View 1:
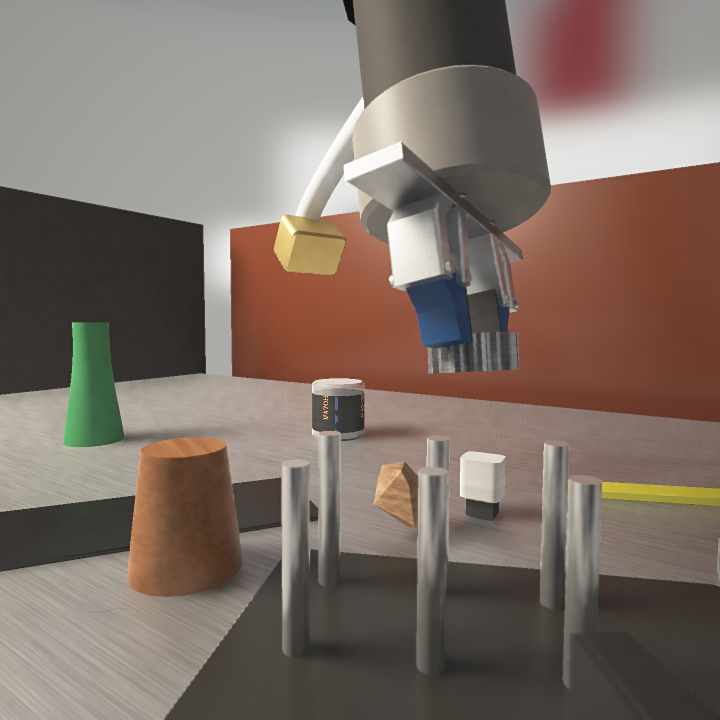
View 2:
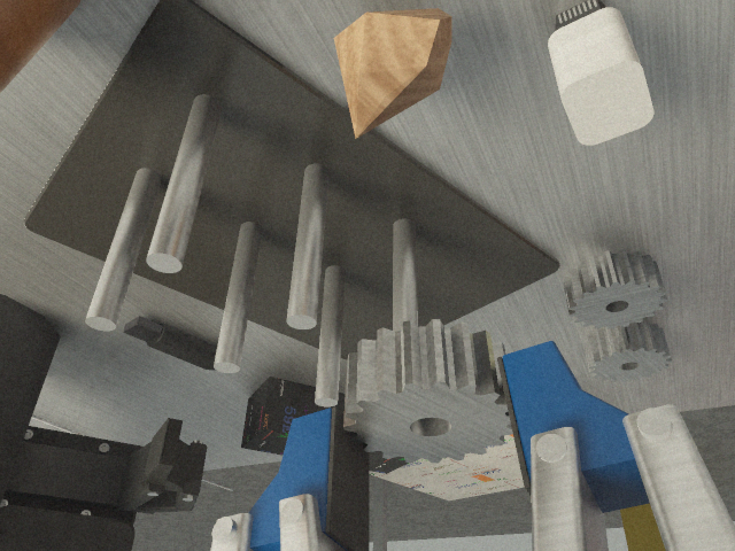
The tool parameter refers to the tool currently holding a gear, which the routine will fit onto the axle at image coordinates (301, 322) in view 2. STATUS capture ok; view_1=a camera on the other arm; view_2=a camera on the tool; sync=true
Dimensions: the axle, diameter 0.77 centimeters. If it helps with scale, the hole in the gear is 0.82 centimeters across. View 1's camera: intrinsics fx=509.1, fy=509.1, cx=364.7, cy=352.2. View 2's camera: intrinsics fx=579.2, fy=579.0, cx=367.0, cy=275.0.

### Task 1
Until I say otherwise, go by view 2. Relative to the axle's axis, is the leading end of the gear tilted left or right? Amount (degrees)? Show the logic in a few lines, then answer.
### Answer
Leading end at [426, 367]
10 mm back along its center line: [429, 409]
If it were straight, that would be at [428, 412]
The difference has a component of 0.5 px right
At about 4.89 px/mm, that's 0.5 / 4.89 = 0.1 mm
Its tail end leans asin(0.1 / 10) = 1° that way, so its leading end points left
=> 1 degree left

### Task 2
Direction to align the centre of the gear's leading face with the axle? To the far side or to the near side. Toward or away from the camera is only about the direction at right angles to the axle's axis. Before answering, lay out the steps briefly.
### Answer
View 2: leading end at [426, 367], axle at [301, 322]
View 1: leading end at [473, 371], axle at [438, 438]
Let g be the gap along the axis, d the offset away from view 2's camera, and s the offset to the right in view 2
s ≈ 29.7 mm
In view 2 it looks 7.1 mm out along the axis: 0.87 g + 0.49 d - 0.06 s = 7.1
In view 1 it looks 26.2 mm out along the axis: 0.97 g - 0.18 d + 0.14 s = 26.2
Solving: g = 19.6 mm, d = -16.7 mm
=> far side

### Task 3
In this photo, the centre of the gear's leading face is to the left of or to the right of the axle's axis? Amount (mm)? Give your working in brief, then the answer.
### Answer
Leading end at [426, 367], axle at [301, 322]
Gap along the axis ≈ 19.5 mm
Pushed straight on, it lands at [424, 291]
Its miss has a component of 121.1 px right
Scale that way ≈ 4.07 px/mm
Offset = 121.1 / 4.07 = 29.8 mm
=> 29.8 mm right

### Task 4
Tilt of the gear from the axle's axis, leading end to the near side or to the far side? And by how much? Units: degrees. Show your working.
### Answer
If it were straight, the gear would be seen about 65° from end-on
It's seen about 58° from end-on
Its tail end leans 65 - 58 = 7° to the near side, so its leading end points to the far side
=> 7 degrees to the far side
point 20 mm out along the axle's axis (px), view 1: [439, 378]
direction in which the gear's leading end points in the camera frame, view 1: [0.05, 1.00, -0.04]
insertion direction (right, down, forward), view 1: [0.00, 1.00, 0.07]
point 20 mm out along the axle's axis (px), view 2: [293, 395]
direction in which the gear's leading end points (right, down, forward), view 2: [0.01, -0.75, 0.66]
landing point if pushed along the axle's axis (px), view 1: [472, 420]
